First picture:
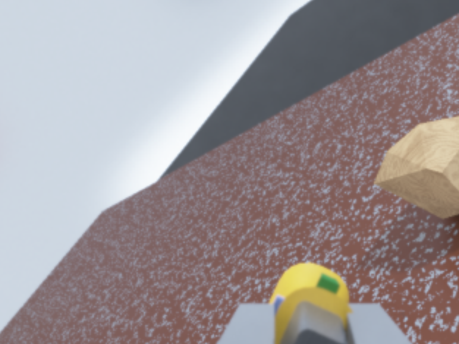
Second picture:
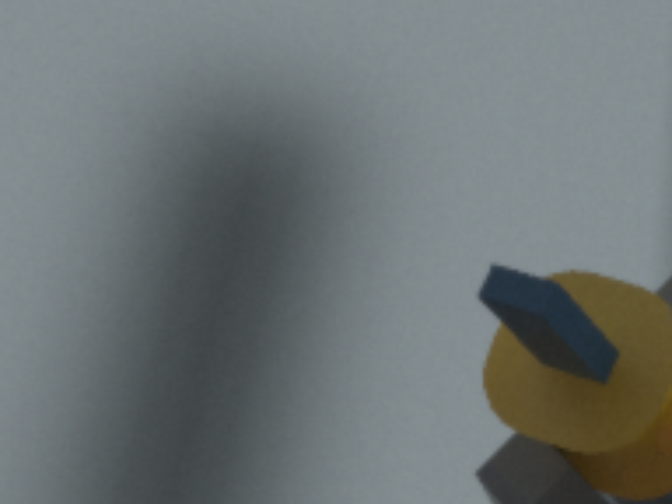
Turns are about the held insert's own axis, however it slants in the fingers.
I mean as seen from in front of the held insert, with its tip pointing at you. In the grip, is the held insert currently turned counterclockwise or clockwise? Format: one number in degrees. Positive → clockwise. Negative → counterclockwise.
-25
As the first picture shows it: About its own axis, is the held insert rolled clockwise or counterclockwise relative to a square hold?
Clockwise
